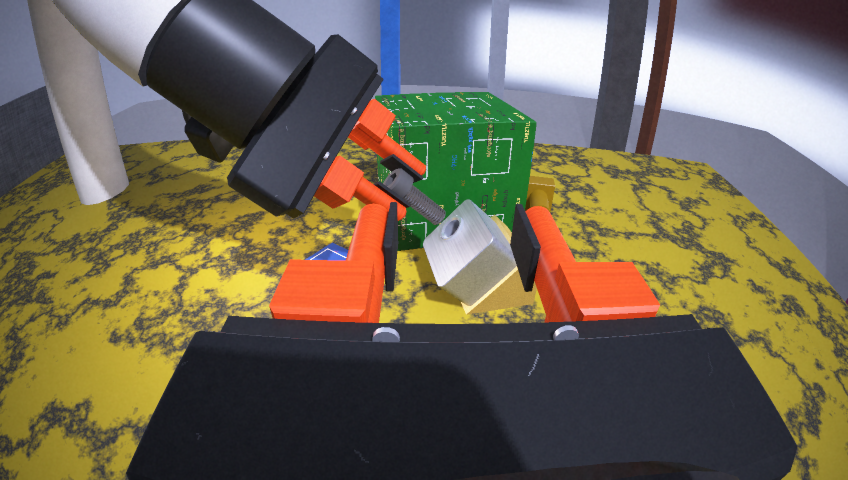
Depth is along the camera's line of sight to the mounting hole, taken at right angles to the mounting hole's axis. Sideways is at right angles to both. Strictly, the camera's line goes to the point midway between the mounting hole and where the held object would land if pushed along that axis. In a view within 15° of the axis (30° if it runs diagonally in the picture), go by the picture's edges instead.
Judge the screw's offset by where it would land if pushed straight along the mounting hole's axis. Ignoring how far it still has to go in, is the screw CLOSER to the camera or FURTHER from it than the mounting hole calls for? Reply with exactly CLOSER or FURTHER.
FURTHER
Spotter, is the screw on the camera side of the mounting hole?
No
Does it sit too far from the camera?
Yes.
